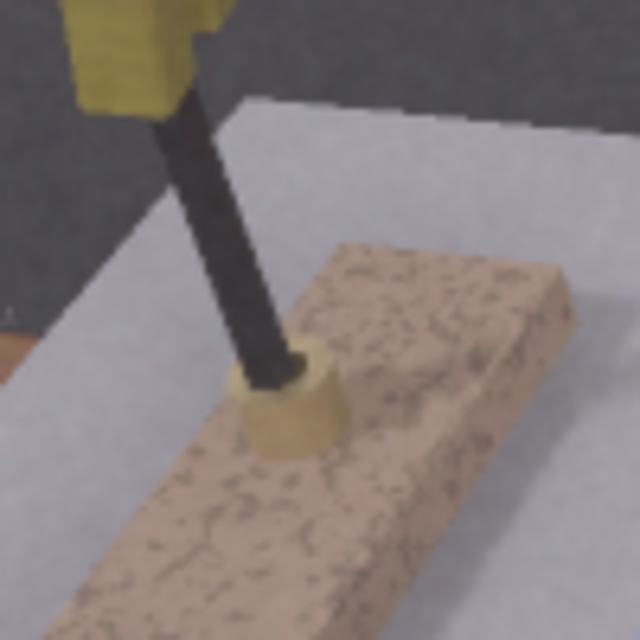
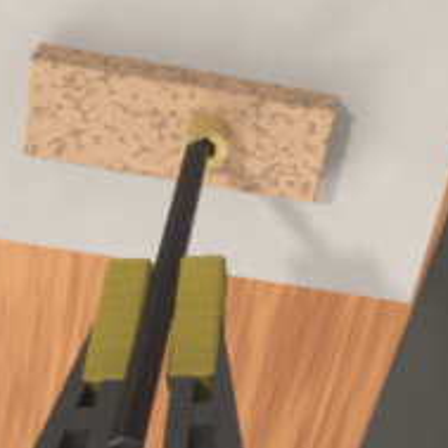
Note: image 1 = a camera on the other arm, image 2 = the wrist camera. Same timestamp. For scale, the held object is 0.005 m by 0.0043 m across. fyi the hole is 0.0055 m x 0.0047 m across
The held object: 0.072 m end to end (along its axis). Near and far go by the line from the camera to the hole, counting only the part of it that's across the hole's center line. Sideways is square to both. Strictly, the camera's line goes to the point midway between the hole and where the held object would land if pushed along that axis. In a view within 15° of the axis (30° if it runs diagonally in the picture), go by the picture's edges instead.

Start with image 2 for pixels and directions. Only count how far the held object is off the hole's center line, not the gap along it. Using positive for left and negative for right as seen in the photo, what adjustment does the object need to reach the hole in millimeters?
-1.2 mm
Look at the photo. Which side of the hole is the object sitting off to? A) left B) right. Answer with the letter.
A
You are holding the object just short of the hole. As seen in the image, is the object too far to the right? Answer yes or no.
No
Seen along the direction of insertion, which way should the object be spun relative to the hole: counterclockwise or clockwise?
It should be spun clockwise.
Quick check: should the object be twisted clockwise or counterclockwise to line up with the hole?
clockwise
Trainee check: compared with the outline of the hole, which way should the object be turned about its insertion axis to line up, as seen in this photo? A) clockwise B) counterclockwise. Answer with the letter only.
A
